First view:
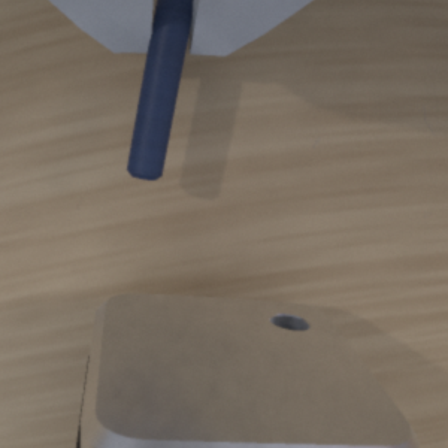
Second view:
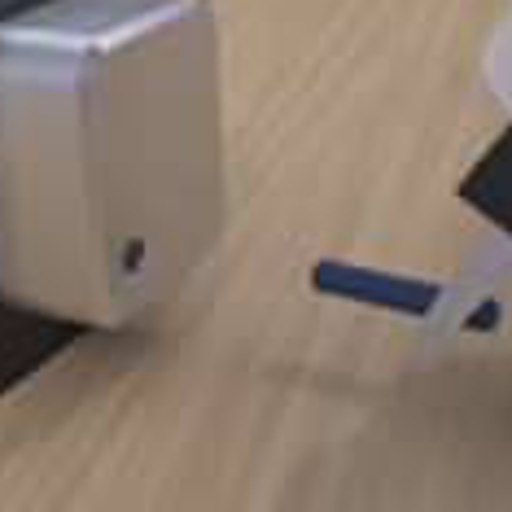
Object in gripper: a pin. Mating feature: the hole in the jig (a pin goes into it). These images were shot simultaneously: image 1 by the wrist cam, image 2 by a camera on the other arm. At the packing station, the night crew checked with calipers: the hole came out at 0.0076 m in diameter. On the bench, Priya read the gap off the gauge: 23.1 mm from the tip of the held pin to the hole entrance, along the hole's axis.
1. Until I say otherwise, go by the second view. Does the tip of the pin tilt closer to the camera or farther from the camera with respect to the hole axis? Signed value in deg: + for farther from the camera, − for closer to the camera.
6.2
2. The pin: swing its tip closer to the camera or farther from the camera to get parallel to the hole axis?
Closer
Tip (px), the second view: [316, 273]
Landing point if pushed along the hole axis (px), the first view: [137, 292]
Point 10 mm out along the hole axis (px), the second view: [183, 264]
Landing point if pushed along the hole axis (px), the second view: [212, 255]
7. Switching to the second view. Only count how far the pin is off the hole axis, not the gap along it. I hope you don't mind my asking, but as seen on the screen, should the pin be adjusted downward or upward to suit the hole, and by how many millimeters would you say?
Downward, 2.7 mm
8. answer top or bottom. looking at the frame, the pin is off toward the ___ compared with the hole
top
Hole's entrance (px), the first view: [290, 322]
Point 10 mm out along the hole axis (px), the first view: [298, 271]
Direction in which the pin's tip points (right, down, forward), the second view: [-0.88, -0.19, 0.43]
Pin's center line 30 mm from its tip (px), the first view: [171, 24]
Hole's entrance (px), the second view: [134, 256]
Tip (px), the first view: [143, 178]
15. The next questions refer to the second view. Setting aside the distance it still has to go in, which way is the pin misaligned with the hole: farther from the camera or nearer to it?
Farther
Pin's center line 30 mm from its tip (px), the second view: [452, 306]
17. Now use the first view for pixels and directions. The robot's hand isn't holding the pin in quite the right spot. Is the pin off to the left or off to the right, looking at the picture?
It's off to the left.
